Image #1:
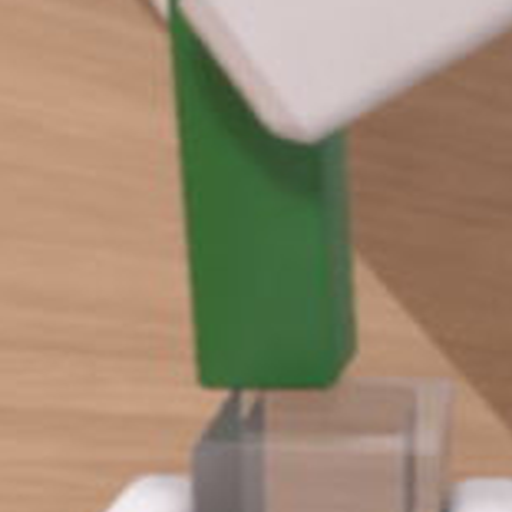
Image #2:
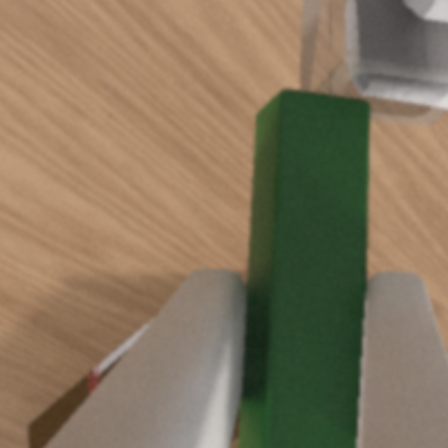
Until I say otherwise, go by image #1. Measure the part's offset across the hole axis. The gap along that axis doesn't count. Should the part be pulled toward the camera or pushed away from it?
pulled
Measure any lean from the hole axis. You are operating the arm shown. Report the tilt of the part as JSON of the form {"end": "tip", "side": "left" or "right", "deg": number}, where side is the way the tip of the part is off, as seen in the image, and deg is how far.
{"end": "tip", "side": "right", "deg": 3}
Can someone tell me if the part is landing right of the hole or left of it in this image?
It's landing left of it.
